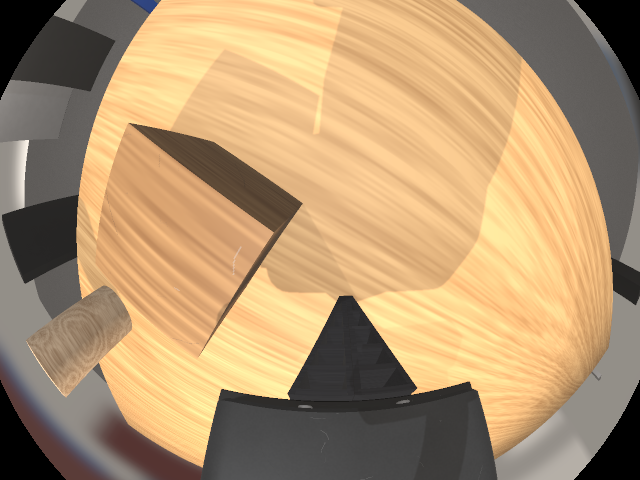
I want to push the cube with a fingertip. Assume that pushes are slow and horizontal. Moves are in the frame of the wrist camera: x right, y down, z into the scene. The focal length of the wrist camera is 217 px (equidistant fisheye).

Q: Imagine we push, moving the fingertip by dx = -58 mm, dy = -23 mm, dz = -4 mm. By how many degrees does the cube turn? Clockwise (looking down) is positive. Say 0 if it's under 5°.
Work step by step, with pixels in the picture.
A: The push goes from [345, 303] to [241, 263].
In the picture, it goes mostly left.
The center of mass is at [197, 230]. Projected to the push's height, it's at [222, 219].
The push's line passes below the center of mass.
Pushing left, below the center of mass, turns it clockwise.
Answer: 27

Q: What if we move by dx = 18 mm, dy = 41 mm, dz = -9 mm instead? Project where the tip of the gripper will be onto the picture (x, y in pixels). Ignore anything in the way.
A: [375, 370]
